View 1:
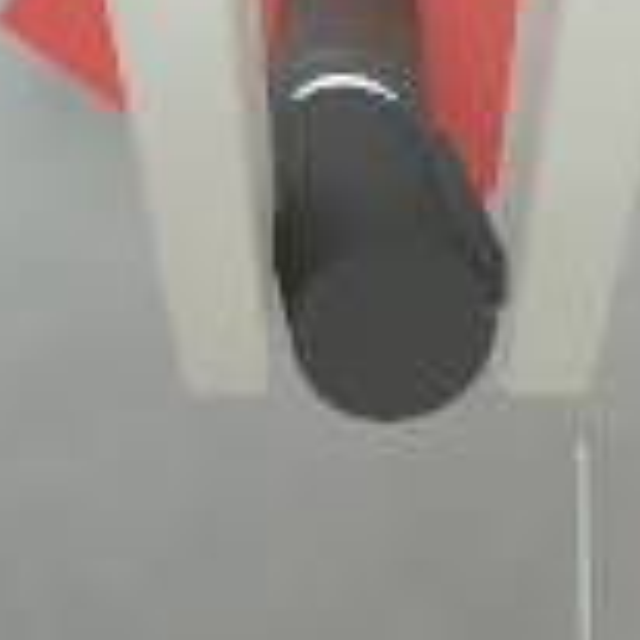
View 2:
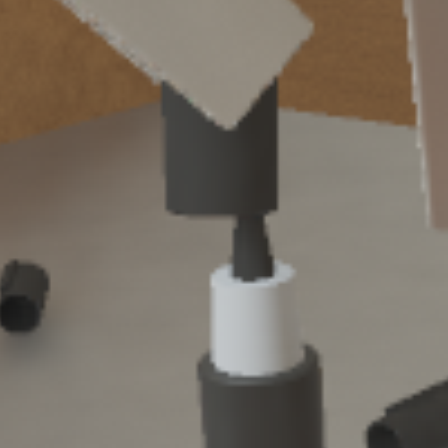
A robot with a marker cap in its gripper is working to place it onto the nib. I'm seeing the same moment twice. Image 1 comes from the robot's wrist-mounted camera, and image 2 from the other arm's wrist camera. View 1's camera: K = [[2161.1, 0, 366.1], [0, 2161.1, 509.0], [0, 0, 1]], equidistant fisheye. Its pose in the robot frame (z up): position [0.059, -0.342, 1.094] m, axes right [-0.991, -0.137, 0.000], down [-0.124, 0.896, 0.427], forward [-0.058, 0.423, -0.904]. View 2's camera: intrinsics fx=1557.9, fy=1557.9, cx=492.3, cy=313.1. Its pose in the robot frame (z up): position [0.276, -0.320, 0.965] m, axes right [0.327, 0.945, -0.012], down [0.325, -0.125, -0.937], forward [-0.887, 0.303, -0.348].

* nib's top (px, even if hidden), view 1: (341, 202)
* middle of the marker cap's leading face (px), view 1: (339, 165)
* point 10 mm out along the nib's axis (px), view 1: (340, 235)
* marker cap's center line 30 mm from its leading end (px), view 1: (385, 302)
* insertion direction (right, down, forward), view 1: [0.00, -0.43, 0.90]
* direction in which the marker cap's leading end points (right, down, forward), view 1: [-0.13, -0.51, 0.85]
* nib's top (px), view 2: (249, 216)
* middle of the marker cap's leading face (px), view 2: (222, 210)
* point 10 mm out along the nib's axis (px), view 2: (244, 150)
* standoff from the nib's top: 1.5 mm
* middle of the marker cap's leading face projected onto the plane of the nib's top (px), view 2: (222, 220)
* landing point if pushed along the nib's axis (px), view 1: (340, 161)

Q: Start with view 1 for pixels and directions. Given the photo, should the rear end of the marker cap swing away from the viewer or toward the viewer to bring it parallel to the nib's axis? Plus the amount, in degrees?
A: toward, 5°

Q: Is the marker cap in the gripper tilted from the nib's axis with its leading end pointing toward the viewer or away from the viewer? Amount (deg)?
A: toward, 5°

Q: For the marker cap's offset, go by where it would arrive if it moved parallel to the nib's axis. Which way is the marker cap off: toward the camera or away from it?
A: Toward the camera, 4.1 mm.

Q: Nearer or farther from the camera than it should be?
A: nearer

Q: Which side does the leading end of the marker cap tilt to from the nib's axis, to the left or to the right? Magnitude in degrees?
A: left, 8°

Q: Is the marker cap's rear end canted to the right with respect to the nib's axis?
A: yes

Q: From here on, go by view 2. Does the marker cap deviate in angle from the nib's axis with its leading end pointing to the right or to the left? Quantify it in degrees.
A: left, 3°

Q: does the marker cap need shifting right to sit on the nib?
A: yes

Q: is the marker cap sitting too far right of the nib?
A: no
